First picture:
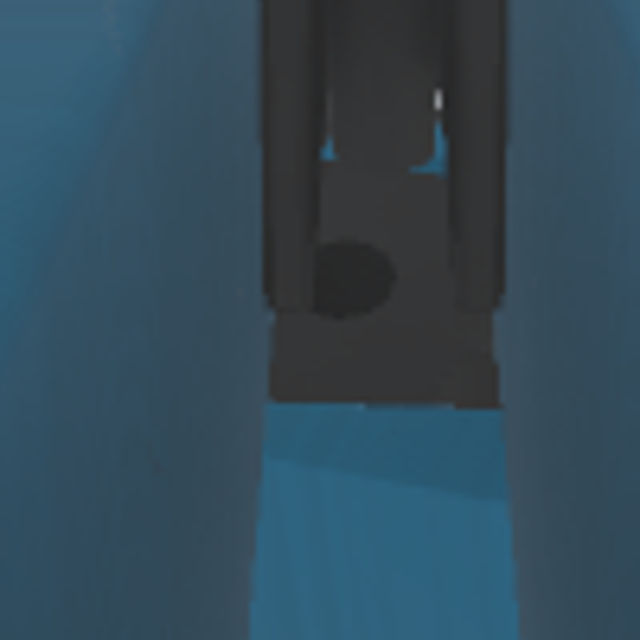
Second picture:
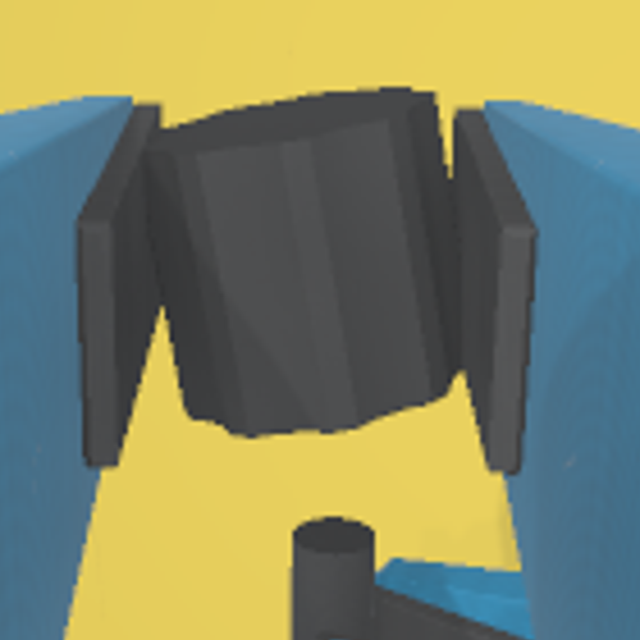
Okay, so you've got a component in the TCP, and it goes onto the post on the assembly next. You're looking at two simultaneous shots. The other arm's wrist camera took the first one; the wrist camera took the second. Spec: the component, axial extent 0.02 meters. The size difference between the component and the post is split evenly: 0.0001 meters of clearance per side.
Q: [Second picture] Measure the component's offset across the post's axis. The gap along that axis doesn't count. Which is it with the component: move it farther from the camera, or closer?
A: Move it closer to the camera, 2.8 mm.
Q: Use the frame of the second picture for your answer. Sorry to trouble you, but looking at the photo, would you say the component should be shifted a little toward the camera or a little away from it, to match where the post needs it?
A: toward
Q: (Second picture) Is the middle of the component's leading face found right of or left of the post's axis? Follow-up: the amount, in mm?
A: left, 0.5 mm
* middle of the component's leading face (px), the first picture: (343, 278)
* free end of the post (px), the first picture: (383, 145)
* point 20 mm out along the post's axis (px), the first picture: (383, 409)
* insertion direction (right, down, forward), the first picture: [0.00, -0.89, -0.46]
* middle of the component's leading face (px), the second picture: (329, 380)
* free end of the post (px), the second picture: (333, 535)
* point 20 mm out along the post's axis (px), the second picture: (339, 270)
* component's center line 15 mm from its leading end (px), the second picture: (295, 183)
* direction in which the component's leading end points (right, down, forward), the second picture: [0.17, 0.96, 0.20]
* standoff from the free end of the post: 10.9 mm
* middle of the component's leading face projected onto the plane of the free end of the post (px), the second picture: (327, 518)
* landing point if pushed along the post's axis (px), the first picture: (341, 131)
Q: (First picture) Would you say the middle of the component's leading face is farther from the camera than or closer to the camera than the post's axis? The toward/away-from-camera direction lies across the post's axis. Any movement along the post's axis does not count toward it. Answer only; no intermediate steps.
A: farther
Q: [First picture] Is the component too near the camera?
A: No
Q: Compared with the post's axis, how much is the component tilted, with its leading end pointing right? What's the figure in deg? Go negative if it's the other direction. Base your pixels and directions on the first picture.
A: -4
